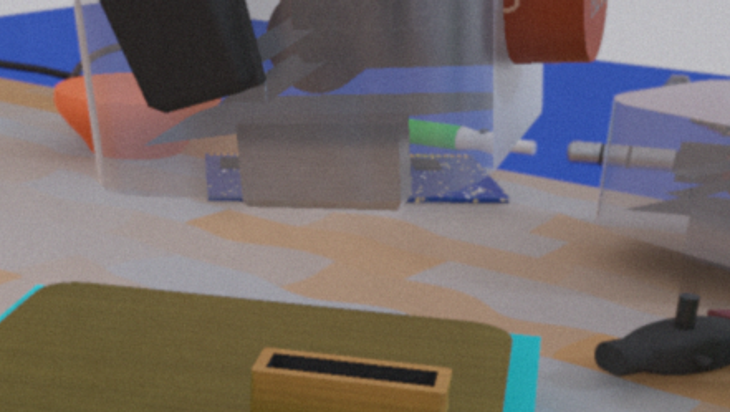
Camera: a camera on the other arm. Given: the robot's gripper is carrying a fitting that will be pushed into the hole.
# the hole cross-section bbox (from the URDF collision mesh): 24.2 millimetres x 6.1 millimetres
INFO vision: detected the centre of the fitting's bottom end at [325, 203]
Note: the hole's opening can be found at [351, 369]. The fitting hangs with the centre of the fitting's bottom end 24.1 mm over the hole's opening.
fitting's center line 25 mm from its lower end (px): [313, 17]
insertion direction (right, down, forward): [0.01, 0.91, 0.42]
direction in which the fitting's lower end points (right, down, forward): [0.14, 0.88, 0.45]
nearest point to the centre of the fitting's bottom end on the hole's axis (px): [364, 206]

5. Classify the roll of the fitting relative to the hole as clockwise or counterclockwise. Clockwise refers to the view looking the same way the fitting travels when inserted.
clockwise

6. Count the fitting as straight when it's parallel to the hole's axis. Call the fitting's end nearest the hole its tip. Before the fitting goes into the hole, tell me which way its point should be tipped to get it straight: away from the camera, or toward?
Toward

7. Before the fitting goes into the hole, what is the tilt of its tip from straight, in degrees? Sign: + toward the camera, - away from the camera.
-3.0°

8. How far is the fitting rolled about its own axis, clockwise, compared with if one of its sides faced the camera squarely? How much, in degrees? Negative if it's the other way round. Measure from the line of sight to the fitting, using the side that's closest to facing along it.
20.8

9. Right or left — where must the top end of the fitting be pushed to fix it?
It must be pushed to the right.

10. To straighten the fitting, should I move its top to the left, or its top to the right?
Top to the right
